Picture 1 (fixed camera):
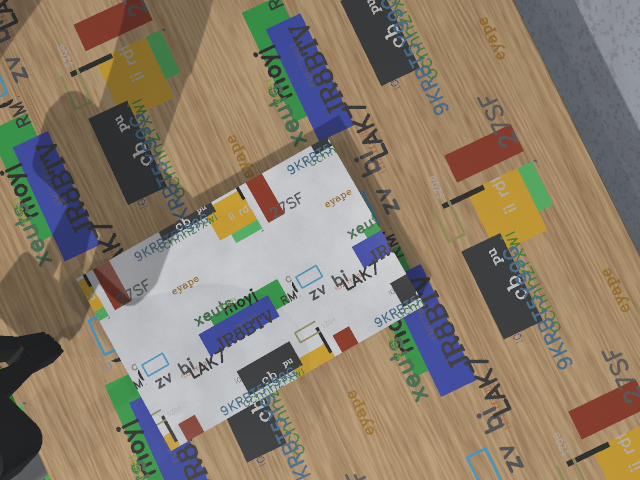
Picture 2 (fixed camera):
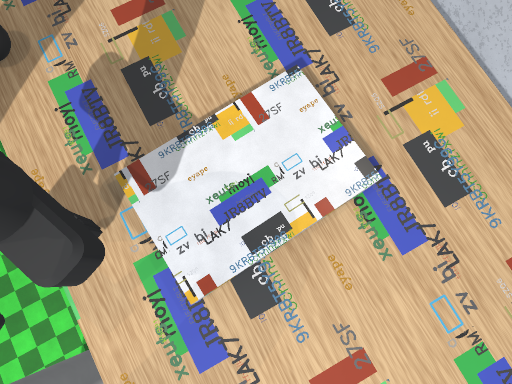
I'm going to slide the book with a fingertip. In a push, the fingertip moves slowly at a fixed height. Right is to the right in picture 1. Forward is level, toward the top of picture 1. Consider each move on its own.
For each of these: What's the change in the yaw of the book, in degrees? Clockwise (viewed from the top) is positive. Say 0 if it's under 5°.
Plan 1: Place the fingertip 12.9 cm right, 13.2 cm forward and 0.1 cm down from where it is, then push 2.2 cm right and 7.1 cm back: 0
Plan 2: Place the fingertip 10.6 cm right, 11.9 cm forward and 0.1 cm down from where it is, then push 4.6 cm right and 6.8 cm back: 0
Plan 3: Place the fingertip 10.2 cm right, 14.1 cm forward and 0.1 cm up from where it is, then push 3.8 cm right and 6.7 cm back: 0
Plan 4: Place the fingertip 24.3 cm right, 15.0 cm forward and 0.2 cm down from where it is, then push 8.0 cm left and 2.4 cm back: -22
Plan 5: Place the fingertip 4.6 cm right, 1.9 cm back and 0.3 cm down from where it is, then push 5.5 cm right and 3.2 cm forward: 0
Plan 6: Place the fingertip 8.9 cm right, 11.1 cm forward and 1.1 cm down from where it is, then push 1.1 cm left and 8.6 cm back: -28
